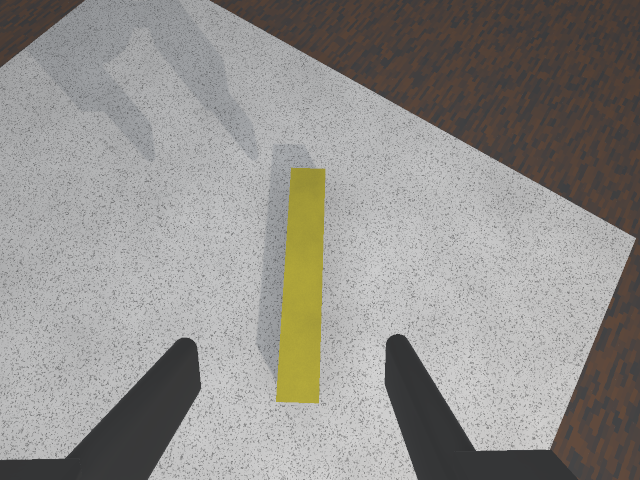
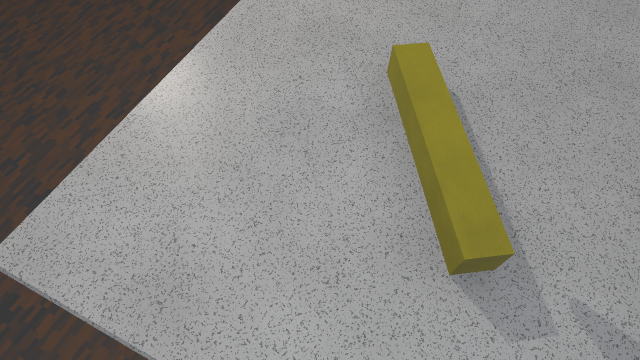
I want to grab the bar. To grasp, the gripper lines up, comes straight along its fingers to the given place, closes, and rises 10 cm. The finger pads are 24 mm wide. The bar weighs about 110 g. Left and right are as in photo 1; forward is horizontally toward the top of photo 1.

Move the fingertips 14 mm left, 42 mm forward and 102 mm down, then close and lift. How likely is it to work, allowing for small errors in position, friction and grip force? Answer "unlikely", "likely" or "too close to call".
likely

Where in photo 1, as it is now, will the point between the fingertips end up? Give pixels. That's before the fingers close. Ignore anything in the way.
[288, 281]

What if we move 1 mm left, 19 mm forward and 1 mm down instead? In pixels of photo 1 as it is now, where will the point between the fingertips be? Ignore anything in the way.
[292, 311]

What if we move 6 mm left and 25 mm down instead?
[284, 355]

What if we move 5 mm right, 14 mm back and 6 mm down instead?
[305, 402]

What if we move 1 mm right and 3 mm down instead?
[296, 363]

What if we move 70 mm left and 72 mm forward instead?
[136, 185]

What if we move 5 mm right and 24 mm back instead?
[304, 443]

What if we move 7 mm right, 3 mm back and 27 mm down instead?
[312, 361]

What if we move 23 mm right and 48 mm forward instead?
[351, 239]
